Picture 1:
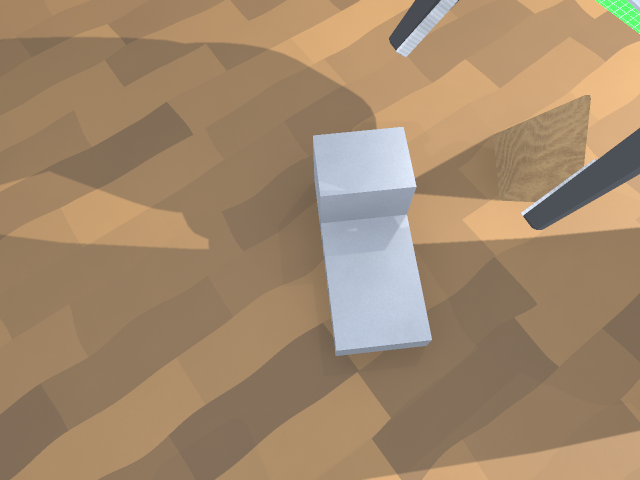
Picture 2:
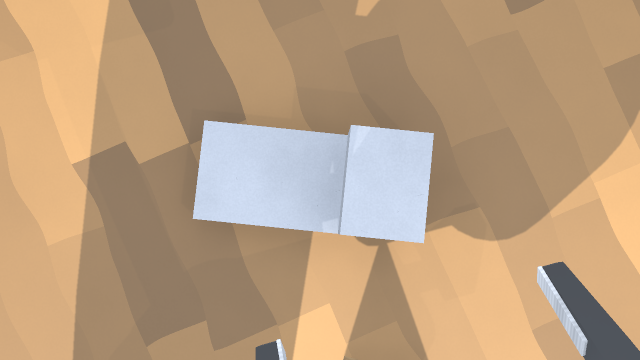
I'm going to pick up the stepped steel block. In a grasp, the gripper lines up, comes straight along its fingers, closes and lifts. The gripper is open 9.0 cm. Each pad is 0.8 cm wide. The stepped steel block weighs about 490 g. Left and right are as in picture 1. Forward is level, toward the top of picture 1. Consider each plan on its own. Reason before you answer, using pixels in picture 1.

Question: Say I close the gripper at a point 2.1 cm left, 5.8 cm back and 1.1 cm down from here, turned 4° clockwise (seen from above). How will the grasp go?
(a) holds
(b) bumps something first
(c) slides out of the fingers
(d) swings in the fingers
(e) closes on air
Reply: Open fingertips: (362, 176) and (472, 374)
Their height above the table: 2.3 cm
Way in: a finger hits the stepped steel block at (401, 143).
Answer: b

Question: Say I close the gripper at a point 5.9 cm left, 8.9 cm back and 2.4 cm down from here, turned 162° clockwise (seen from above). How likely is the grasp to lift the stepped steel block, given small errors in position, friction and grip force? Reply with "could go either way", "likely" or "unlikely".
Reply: Open fingertips: (240, 278) and (405, 440)
Their height above the table: 1.0 cm
Way in: clear.
Between the pads: nothing. They close 0.5 cm short of it.
Answer: unlikely

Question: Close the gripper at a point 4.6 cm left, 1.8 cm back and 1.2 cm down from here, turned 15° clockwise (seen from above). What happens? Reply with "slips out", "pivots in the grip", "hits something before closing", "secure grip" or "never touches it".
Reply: Open fingertips: (323, 99) and (375, 279)
Their height above the table: 2.2 cm
Way in: clear.
The fingers overlap it by 2.3 cm from their tips.
Width at the pads: 3.0 cm
Once gripped, the pads press on it head-on.
Weight: about 490 g
Center of mass: (364, 220)
The pads can hold that.
Answer: secure grip

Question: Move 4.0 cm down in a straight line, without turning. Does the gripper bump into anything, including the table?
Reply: Path of the gripper's tip: (457, 128) to (437, 177)
Height above the table: 3.4 cm to -0.6 cm
After 3.3 cm, a finger hits the table at (395, 102).
Answer: Yes

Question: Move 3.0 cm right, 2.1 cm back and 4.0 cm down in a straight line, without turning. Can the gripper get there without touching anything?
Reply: Path of the gripper's tip: (457, 128) to (506, 214)
Height above the table: 3.4 cm to -0.5 cm
After 4.4 cm, a finger hits the table at (446, 128).
Answer: No.

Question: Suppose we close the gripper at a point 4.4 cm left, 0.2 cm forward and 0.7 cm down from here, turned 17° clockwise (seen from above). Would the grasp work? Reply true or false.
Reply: Open fingertips: (331, 55) and (373, 226)
Their height above the table: 2.8 cm
Way in: clear.
The fingers overlap it by 1.5 cm from their tips.
Width at the pads: 2.8 cm
Once gripped, the pads press on it head-on.
Weight: about 490 g
Center of mass: (364, 220)
The pads can hold that.
Answer: true

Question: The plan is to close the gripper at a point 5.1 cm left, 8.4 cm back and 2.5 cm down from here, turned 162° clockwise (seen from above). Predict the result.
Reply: Open fingertips: (260, 267) and (425, 425)
Their height above the table: 0.9 cm
Way in: clear.
The fingers overlap it by 0.4 cm from their tips.
They meet a corner or a slope.
That's too steep for friction to hold.
Answer: It slips out of the fingers as they lift.
